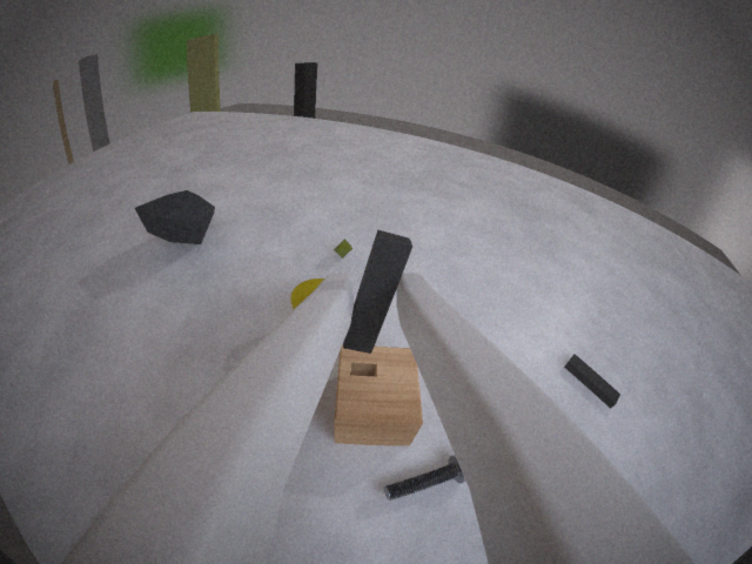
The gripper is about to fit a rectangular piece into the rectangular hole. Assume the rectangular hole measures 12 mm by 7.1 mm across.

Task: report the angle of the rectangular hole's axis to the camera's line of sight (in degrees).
33 degrees
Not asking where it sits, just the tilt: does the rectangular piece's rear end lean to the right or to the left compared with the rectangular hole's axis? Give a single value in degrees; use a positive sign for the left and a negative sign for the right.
-10
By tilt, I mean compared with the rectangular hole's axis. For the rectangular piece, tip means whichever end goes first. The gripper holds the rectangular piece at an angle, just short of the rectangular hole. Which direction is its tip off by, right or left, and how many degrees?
Left, 10 degrees
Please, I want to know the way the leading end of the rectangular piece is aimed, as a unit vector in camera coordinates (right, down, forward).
[-0.29, 0.83, 0.47]
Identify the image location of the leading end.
(357, 346)
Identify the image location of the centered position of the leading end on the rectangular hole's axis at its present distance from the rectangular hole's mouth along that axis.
(367, 338)
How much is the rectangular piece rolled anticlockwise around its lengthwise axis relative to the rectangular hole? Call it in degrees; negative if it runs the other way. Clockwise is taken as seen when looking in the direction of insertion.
0
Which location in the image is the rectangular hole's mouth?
(363, 369)
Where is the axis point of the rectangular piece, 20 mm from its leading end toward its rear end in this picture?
(370, 306)
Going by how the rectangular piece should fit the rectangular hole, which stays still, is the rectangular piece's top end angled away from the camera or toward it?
The top end is angled 12 degrees away from the camera.
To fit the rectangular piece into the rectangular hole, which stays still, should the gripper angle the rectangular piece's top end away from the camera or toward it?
Angle the top end 12 degrees toward the camera.
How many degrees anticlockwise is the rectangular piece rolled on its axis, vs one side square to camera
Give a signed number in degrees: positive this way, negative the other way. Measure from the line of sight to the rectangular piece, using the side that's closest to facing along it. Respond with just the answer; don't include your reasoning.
12
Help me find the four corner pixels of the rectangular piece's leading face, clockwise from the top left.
(343, 337), (370, 343), (371, 354), (342, 348)
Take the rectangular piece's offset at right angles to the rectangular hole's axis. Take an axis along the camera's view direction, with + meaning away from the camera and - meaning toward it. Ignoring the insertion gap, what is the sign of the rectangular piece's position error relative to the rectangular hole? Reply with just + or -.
-
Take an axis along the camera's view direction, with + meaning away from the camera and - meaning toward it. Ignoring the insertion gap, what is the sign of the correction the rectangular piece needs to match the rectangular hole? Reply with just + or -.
+
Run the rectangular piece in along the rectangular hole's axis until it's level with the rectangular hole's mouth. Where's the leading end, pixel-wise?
(354, 376)
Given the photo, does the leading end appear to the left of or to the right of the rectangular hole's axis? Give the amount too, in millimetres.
Left, 3.9 mm
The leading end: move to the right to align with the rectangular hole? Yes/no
Yes
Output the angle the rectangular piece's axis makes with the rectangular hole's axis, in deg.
16 degrees
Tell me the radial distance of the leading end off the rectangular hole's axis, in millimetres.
5.9 mm
